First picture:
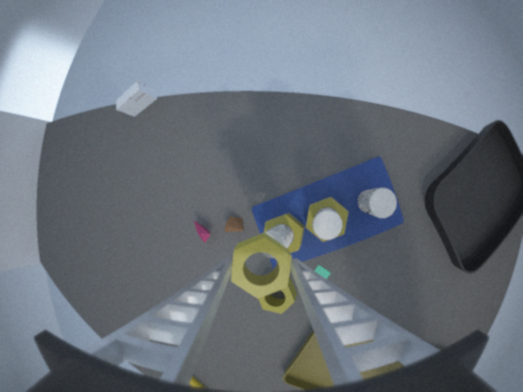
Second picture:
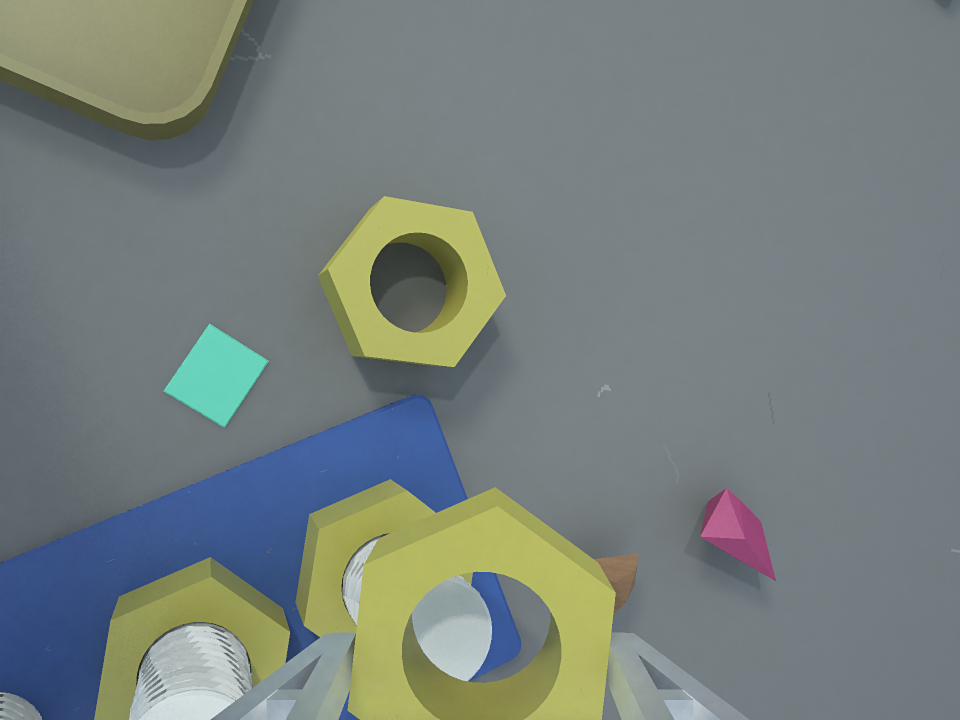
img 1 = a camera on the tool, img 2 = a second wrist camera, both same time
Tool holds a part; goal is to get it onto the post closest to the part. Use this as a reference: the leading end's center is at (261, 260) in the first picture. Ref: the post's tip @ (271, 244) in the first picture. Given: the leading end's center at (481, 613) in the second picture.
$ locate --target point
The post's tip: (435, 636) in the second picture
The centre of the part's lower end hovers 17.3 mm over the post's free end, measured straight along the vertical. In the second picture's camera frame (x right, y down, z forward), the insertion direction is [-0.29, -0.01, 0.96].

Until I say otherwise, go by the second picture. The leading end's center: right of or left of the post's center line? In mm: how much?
3.8 mm right

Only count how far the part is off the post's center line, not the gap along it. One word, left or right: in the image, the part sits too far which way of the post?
right

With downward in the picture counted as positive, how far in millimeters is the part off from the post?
-9.0 mm

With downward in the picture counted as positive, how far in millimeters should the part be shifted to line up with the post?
+9.0 mm

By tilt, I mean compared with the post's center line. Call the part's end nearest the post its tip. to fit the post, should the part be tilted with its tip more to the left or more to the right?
left

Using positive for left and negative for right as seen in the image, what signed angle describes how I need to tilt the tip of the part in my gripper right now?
17.1°
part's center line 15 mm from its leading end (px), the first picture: (261, 266)
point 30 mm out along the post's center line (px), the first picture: (260, 253)
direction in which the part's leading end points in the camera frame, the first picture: [0.00, 0.00, 1.00]
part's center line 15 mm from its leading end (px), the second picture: (481, 640)
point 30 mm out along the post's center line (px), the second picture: (482, 693)
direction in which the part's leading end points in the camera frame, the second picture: [0.00, 0.00, 1.00]
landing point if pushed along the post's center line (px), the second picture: (454, 588)
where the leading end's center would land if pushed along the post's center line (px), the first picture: (267, 254)

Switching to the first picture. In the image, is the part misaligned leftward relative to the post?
Yes

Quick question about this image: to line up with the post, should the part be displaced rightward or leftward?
It should be displaced rightward.

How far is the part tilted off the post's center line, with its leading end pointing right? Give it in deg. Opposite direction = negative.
-17.1
